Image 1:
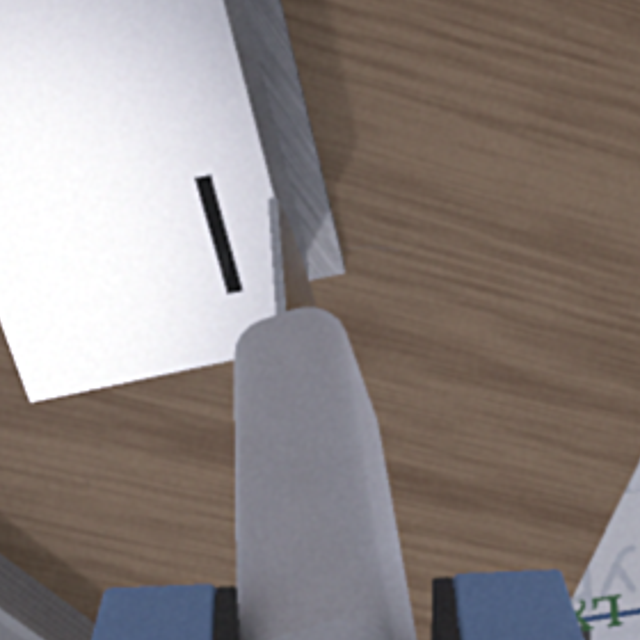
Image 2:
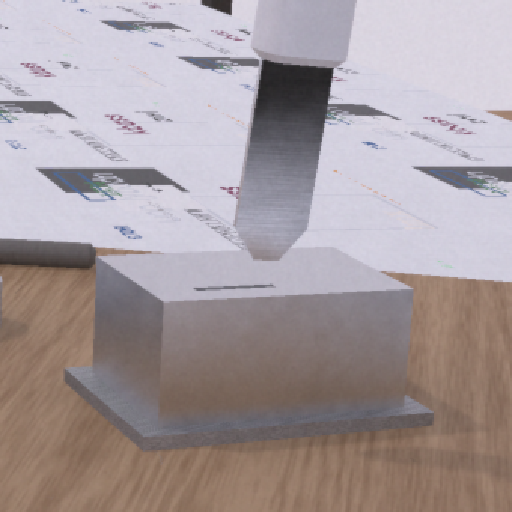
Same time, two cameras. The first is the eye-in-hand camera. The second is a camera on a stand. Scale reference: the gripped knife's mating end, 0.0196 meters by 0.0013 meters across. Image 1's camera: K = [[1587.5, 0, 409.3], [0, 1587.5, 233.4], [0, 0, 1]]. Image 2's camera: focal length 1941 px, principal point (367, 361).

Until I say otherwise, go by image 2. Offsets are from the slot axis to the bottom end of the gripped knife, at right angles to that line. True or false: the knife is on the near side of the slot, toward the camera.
True
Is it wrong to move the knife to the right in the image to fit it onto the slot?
Yes
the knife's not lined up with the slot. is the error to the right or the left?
to the right
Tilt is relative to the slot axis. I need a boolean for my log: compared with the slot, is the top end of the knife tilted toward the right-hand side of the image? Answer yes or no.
yes
